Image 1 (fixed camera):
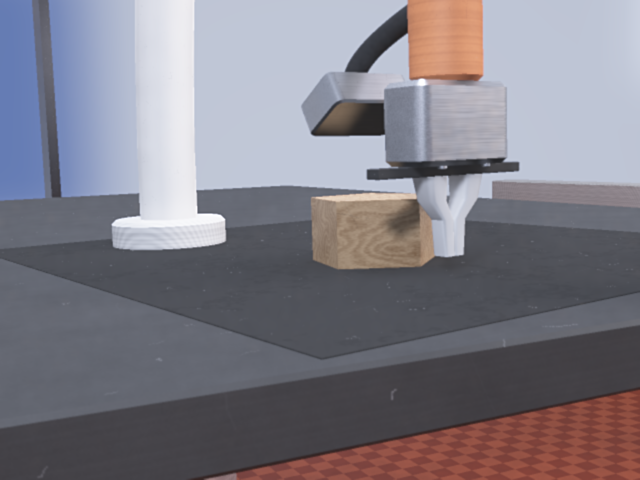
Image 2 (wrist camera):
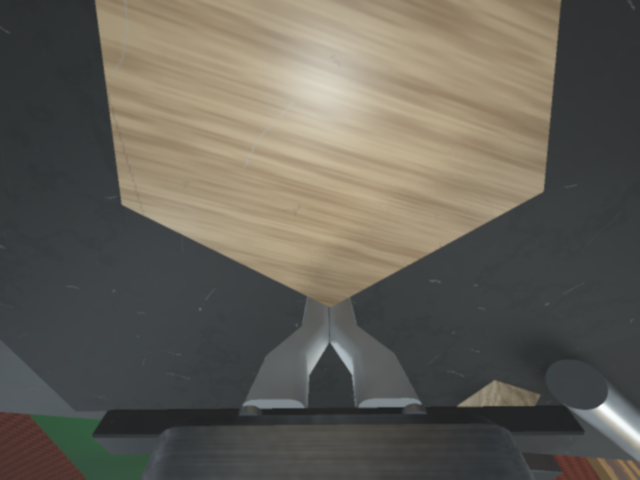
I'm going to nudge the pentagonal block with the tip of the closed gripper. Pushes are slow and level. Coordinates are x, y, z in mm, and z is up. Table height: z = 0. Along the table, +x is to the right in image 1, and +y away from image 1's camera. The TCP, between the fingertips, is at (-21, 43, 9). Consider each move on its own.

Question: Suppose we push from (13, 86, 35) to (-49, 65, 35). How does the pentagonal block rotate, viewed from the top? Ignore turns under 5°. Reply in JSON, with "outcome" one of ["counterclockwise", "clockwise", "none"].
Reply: {"outcome": "clockwise"}

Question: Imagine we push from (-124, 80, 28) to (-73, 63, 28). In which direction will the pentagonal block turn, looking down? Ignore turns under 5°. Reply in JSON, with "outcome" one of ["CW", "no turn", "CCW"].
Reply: {"outcome": "CCW"}

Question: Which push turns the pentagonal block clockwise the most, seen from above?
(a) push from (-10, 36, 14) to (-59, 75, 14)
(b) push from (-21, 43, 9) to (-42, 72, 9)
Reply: (a)

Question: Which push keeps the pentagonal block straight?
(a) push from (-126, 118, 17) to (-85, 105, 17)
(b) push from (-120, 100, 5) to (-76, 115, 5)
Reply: (a)

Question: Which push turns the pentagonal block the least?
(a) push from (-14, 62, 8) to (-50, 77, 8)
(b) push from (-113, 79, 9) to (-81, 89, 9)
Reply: (b)

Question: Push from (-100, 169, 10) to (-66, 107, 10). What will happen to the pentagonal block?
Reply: It slides along with almost no turn.
